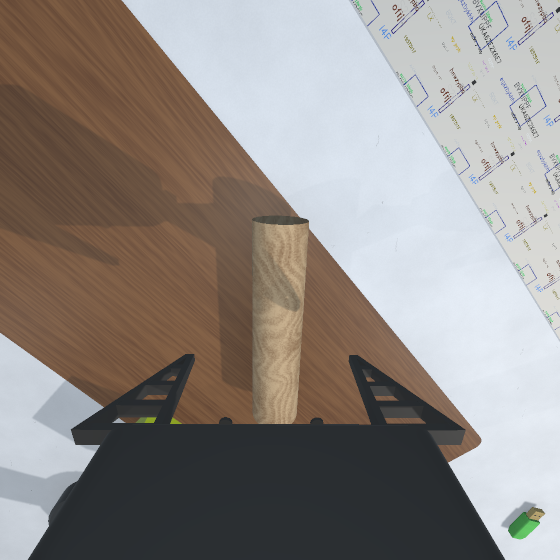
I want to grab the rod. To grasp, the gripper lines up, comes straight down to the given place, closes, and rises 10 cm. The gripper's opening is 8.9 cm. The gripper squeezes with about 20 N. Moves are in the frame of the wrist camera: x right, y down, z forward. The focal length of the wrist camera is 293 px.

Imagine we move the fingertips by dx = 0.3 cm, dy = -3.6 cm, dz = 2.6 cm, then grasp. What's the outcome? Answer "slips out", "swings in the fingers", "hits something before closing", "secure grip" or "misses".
secure grip

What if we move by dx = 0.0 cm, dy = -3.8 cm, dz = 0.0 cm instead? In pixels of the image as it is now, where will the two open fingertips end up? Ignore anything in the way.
[194, 290] and [348, 292]

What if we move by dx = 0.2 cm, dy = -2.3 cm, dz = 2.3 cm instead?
[207, 312] and [343, 313]
